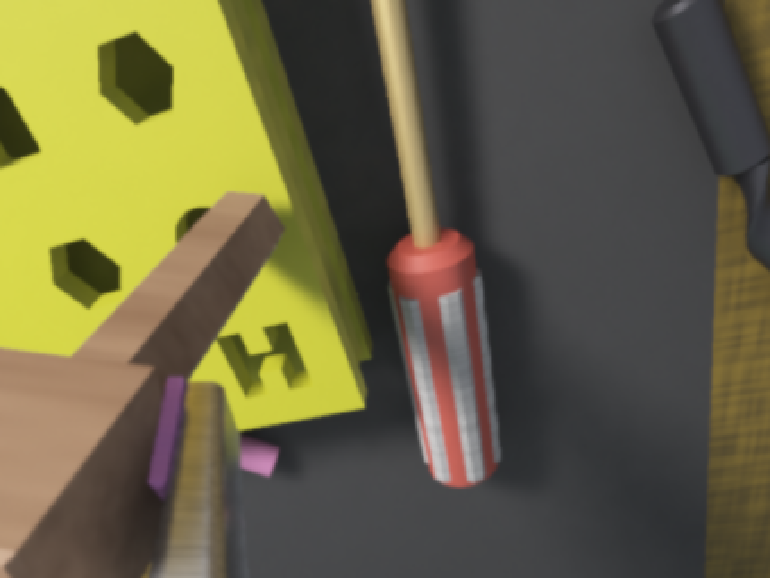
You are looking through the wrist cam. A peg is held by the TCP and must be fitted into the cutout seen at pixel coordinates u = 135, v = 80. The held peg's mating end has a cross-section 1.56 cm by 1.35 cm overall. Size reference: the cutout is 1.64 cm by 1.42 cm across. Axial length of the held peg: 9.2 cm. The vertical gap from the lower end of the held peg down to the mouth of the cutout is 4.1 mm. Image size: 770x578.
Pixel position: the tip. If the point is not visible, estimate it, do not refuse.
(250,223)
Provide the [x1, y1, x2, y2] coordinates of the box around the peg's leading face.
[221, 194, 279, 250]
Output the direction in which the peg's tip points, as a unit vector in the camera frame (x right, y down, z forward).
[0.18, -0.65, 0.73]
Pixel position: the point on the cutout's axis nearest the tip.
(127,84)
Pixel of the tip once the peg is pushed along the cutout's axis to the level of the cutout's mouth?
(255,216)
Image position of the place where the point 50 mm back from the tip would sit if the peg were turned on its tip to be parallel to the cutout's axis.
(172,350)
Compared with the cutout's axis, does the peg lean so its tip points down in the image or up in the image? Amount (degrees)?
Up, 2.3°
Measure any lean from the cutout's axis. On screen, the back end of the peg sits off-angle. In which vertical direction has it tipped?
Down
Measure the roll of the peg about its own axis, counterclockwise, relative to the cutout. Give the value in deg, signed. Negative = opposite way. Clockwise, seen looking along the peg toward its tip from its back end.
-17.9
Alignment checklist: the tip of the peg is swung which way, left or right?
right
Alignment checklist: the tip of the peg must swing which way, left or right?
left
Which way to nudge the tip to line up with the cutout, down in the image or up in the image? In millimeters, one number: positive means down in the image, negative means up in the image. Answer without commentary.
-25.3
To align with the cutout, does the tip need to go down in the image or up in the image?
Up
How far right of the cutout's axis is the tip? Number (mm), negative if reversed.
20.1
